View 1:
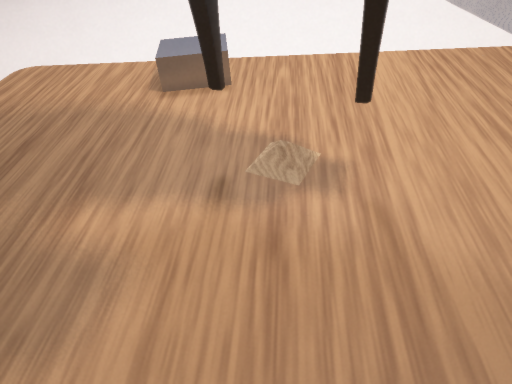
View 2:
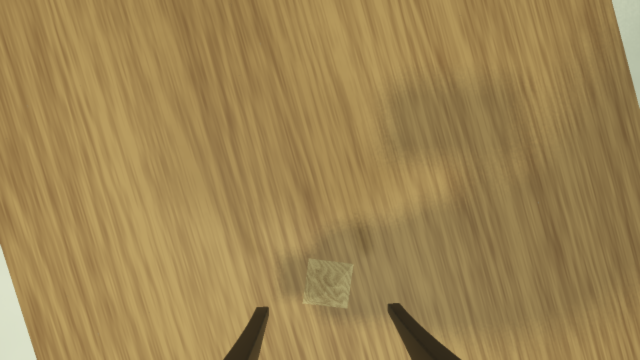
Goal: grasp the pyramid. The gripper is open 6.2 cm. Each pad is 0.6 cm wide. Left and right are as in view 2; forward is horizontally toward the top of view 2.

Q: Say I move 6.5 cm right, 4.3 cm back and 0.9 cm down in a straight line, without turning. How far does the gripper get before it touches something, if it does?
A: All the way
